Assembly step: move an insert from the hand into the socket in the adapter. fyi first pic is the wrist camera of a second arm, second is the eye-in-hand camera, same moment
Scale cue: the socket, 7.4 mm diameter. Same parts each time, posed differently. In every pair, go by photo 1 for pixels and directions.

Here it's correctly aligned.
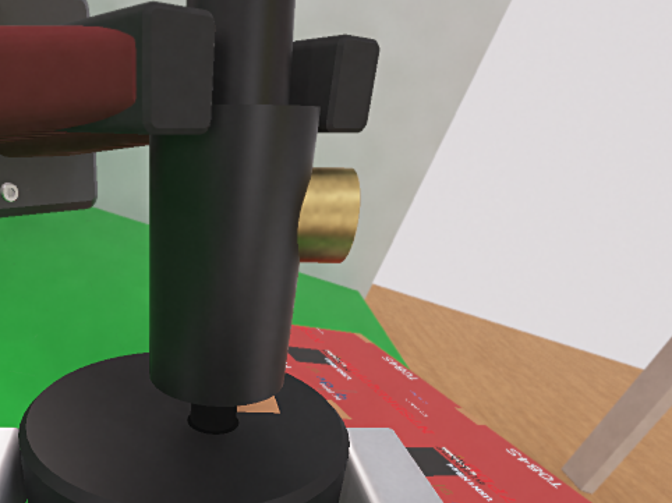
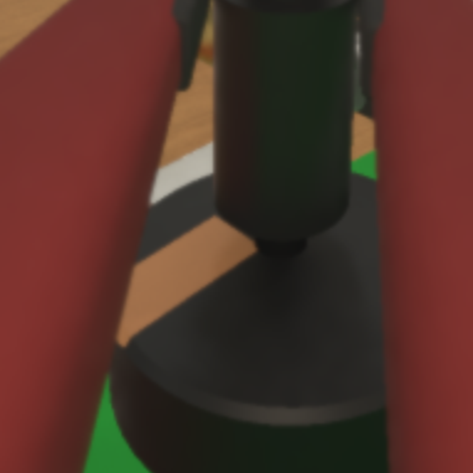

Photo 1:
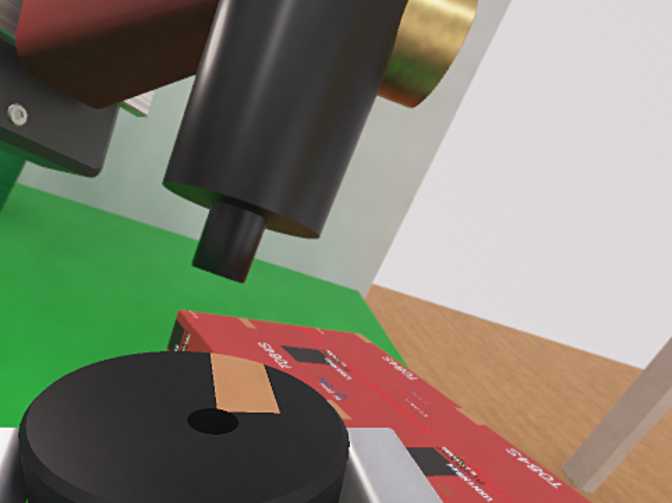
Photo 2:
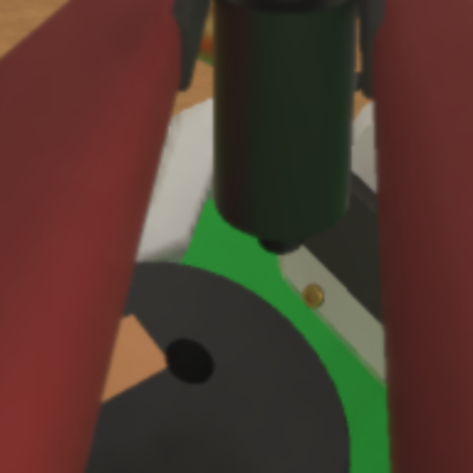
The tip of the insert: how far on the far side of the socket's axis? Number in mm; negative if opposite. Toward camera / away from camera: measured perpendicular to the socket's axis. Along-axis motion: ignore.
-5
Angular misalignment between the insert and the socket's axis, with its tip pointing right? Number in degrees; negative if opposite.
-17
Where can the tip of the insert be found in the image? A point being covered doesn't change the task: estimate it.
(217, 275)
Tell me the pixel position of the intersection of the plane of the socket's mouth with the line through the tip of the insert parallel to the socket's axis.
(207, 440)

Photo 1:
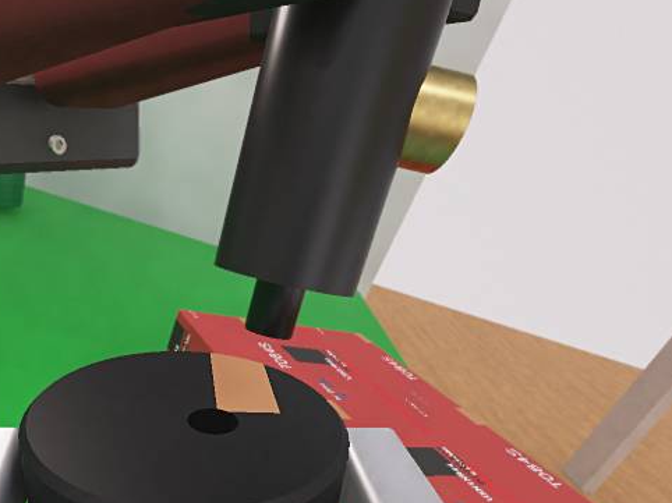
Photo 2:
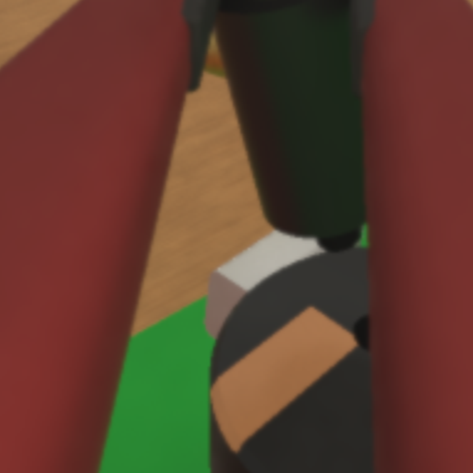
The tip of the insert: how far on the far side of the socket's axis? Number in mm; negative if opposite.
2
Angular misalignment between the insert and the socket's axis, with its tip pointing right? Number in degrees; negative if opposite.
-10
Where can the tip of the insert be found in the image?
(267, 332)
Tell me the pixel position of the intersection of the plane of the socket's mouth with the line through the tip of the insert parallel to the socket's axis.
(258, 417)

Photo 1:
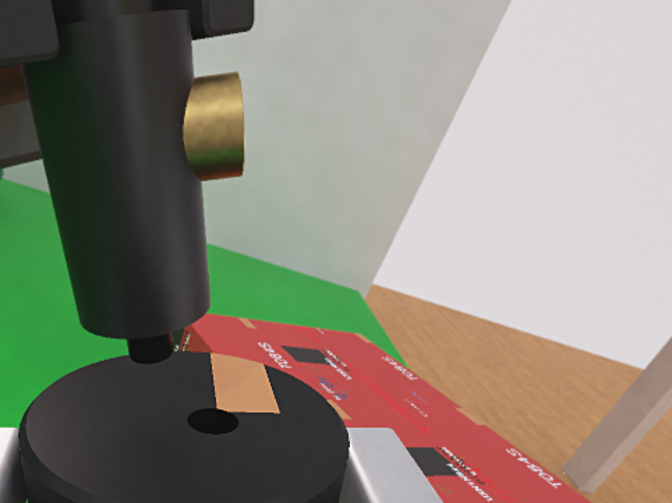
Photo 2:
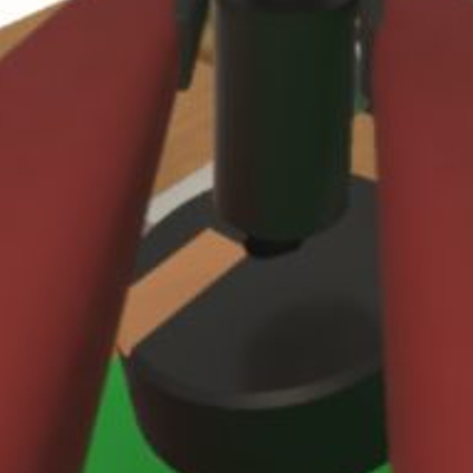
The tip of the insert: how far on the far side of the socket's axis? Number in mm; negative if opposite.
5
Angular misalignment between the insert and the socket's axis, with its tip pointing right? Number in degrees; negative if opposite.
7
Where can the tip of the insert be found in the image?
(151, 353)
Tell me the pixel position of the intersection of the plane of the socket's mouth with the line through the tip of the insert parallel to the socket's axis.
(151, 402)

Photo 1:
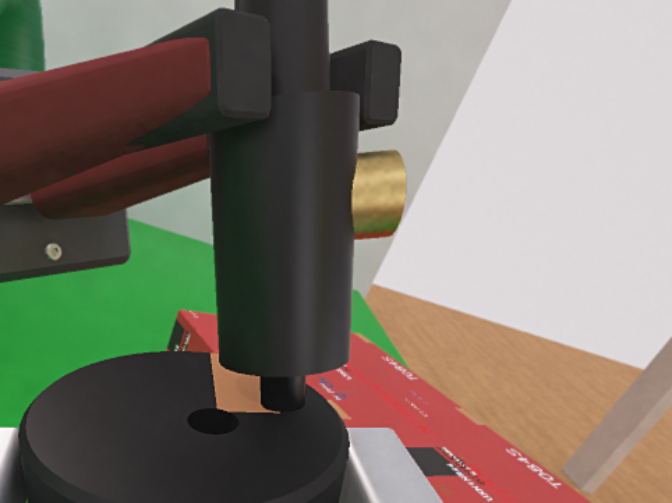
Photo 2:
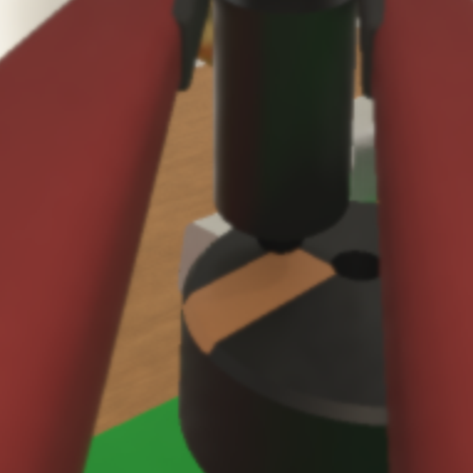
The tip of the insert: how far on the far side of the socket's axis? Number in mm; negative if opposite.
6
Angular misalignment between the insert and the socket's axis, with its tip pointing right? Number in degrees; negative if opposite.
7
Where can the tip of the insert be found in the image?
(282, 404)
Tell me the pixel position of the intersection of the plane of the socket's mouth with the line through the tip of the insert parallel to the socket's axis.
(282, 409)

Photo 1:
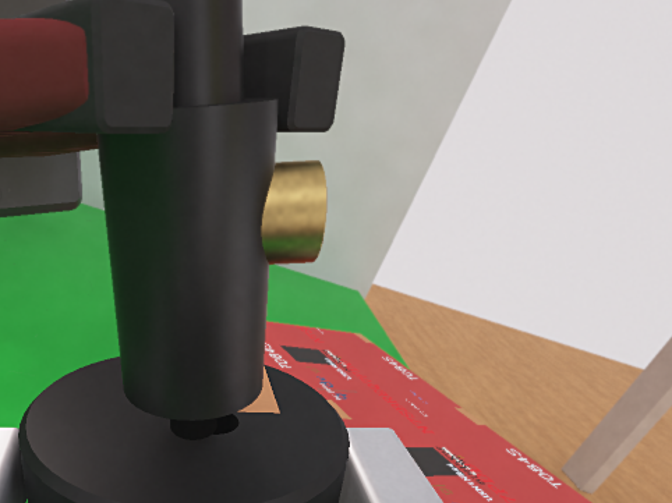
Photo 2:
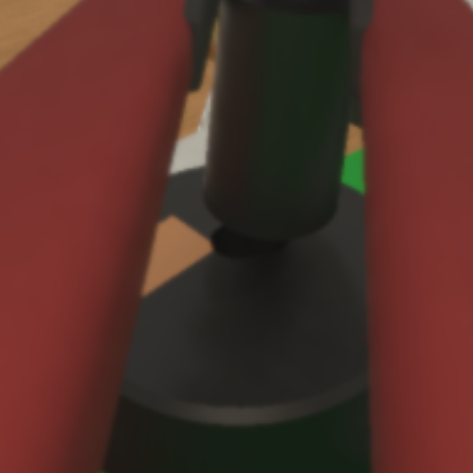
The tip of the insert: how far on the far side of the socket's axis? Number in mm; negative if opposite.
-3
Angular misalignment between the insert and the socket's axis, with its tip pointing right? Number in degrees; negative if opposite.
3
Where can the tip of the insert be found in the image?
(193, 427)
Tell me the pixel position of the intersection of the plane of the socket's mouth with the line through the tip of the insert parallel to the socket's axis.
(193, 429)
